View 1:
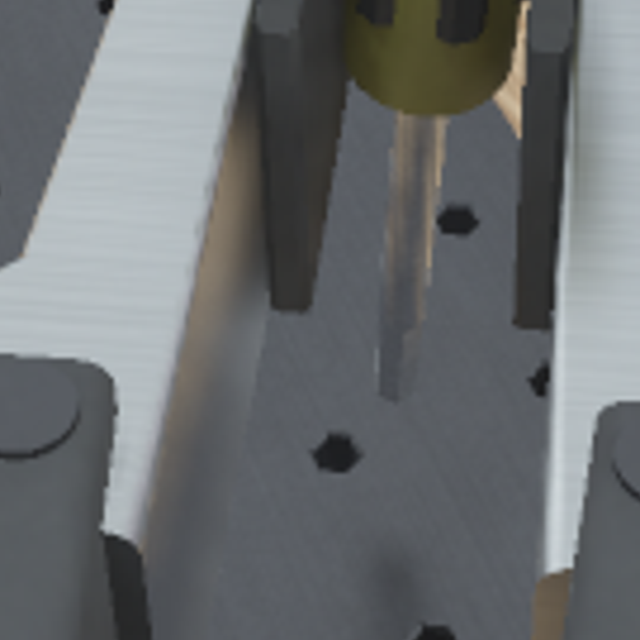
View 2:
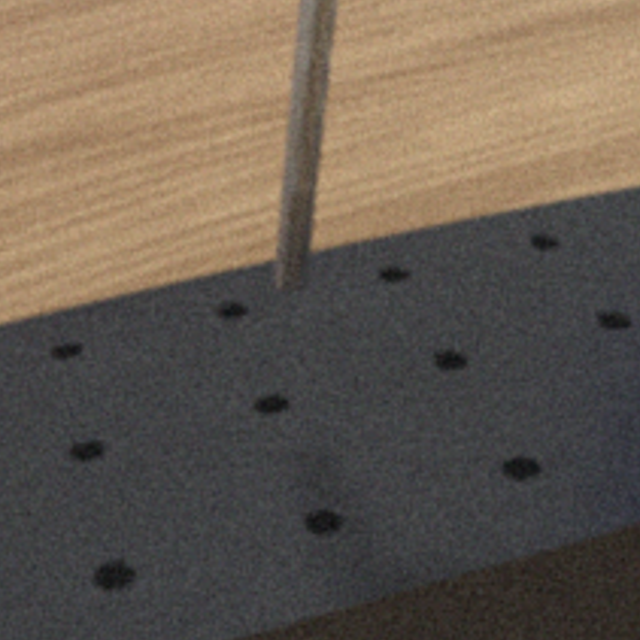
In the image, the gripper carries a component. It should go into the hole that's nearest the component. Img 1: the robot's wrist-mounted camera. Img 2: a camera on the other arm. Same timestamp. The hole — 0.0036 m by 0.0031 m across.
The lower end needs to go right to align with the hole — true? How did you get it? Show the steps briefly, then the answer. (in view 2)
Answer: Lower end at (290, 284), hole at (272, 402)
Gap along the axis ≈ 10.6 mm
Pushed straight in, it lands at (301, 375)
Its miss has a component of 32.7 px right
Scale that way ≈ 10.15 px/mm
Offset = 32.7 / 10.15 = 3.2 mm
Final answer: no
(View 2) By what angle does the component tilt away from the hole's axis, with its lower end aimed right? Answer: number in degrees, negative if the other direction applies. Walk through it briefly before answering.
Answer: Lower end at (290, 284)
20 mm back along its center line: (309, 86)
If it were straight, that would be at (269, 89)
The difference has a component of 40.2 px right
At about 11.51 px/mm, that's 40.2 / 11.51 = 3.5 mm
Its top leans asin(3.5 / 20) = 10° that way, so its lower end points left
Final answer: -10
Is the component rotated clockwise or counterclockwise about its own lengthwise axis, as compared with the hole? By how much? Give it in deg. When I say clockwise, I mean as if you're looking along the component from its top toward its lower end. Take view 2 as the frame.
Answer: 15° clockwise
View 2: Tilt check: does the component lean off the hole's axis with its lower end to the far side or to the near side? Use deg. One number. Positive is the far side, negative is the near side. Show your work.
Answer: If it were straight, the component would be seen about 59° from end-on
It's seen about 61° from end-on
Its top leans 61 - 59 = 2° to the far side, so its lower end points to the near side
Final answer: -2
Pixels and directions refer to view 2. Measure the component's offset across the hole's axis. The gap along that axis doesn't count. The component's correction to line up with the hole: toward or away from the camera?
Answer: Toward
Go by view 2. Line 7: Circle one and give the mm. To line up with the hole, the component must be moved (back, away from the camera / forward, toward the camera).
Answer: Forward, toward the camera, 3.8 mm
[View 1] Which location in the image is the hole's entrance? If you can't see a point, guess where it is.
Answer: (336, 452)
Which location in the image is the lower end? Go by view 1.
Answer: (393, 385)
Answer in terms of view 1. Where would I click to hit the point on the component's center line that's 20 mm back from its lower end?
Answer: (409, 230)
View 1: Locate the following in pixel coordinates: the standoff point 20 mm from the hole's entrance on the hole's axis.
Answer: (330, 272)
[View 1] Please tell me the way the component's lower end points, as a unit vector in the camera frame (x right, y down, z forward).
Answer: [-0.06, 0.63, 0.77]
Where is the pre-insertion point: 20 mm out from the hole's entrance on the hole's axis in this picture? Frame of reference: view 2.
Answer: (247, 221)
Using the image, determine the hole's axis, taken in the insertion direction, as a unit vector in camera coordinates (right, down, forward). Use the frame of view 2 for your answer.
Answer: [0.01, 0.78, 0.63]
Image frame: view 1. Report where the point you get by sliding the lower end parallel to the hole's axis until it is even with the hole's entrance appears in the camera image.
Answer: (394, 477)
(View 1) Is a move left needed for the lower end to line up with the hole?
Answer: yes
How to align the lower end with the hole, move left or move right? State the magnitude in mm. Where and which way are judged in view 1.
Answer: 4.3 mm left
